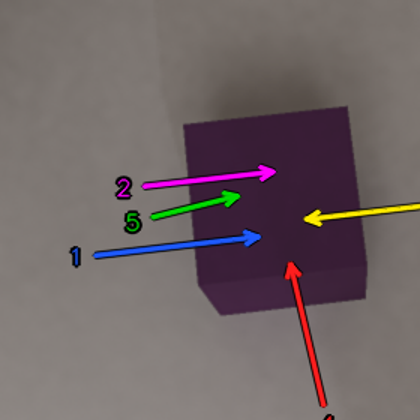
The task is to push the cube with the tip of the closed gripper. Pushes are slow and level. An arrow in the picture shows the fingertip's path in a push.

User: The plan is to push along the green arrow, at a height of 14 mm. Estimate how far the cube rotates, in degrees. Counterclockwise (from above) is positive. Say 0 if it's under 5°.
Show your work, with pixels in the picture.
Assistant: The push goes from (153, 217) to (237, 196).
In the picture, it goes mostly right.
The center of mass is at (280, 217). Projected to the push's height, it's at (282, 227).
The push's line passes above the center of mass.
Pushing right, above the center of mass, turns it clockwise.
Answer: -23
